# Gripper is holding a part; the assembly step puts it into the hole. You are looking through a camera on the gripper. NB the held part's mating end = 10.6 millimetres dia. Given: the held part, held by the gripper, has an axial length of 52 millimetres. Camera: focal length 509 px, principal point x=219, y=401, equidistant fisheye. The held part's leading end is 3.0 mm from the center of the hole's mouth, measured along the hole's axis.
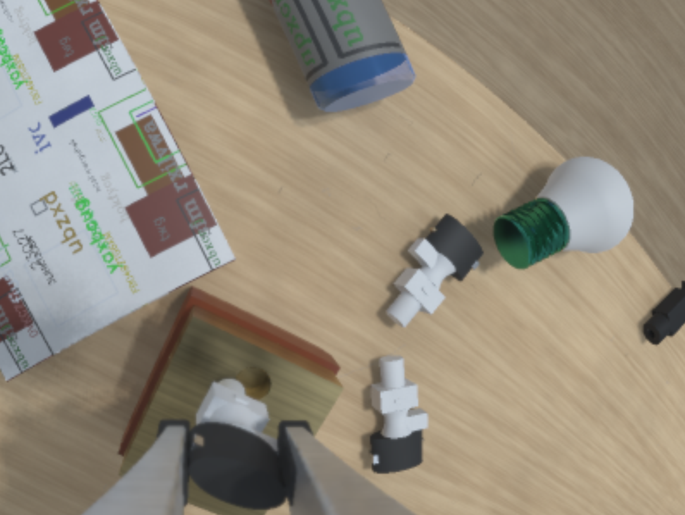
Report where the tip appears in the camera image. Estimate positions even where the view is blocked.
x=228, y=393

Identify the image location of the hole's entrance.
x=252, y=384

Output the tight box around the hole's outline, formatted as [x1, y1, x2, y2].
[234, 367, 270, 401]

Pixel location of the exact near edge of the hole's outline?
x=250, y=367

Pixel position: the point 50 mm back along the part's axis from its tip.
x=238, y=480

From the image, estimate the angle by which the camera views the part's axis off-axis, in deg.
25.1 degrees

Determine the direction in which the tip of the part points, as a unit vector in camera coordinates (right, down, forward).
[-0.03, -0.44, 0.90]

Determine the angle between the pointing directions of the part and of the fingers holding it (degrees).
1.4 degrees

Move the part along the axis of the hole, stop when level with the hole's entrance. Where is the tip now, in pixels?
x=228, y=389

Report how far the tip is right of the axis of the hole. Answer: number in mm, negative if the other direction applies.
-8

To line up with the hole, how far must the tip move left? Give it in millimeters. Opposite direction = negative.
-8

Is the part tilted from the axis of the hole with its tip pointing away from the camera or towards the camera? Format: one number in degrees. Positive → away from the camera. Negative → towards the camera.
-2.7

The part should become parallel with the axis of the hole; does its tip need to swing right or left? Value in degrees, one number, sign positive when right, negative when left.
+0.1

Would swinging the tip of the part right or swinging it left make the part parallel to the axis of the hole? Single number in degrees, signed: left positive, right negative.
-0.1

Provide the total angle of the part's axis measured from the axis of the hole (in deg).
2.7 degrees
